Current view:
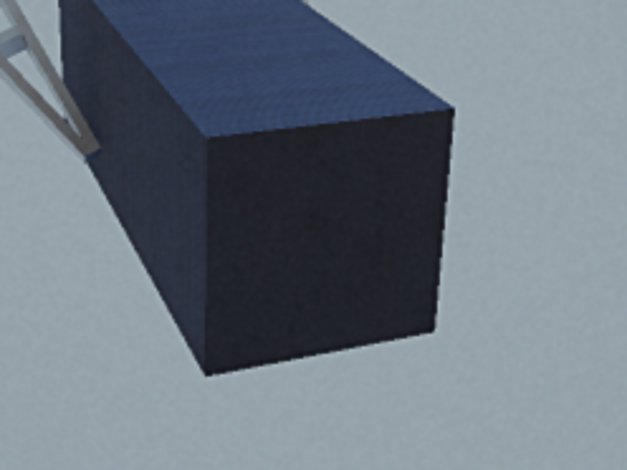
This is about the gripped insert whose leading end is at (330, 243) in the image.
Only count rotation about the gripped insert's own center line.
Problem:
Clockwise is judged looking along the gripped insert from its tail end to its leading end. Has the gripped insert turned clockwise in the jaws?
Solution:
no
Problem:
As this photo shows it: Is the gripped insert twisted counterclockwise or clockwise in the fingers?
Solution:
clockwise
